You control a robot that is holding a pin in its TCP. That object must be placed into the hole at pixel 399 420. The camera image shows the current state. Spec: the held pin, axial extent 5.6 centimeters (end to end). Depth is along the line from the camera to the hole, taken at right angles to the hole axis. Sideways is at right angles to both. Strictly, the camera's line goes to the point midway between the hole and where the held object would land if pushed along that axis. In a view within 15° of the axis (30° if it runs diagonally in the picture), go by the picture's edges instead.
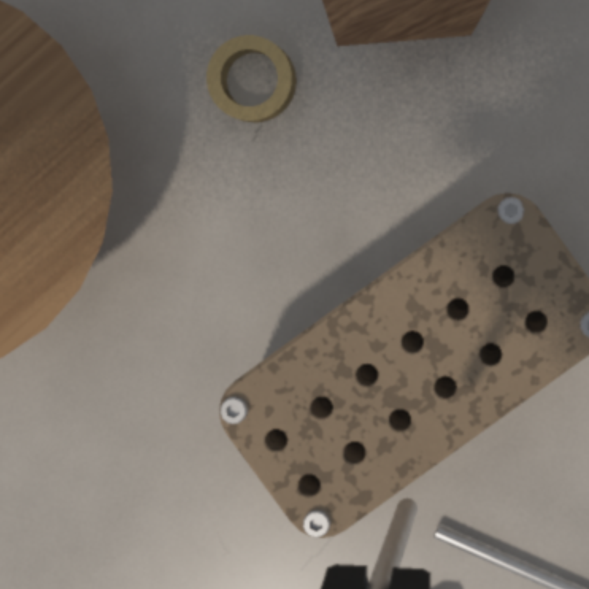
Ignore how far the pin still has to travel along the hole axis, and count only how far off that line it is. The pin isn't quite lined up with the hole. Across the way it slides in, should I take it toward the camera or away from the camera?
toward
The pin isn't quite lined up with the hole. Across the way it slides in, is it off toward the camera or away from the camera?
away
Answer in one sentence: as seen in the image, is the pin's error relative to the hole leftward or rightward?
Its error is rightward.
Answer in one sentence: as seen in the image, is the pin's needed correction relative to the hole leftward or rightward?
Its needed correction is leftward.
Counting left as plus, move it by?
9 mm
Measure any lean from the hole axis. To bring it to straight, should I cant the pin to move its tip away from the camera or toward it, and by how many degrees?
Tip away from the camera, 2.8°
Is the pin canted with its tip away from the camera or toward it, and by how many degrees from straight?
Tip toward the camera, 2.8°
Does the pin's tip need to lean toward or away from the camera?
It needs to lean away from the camera.
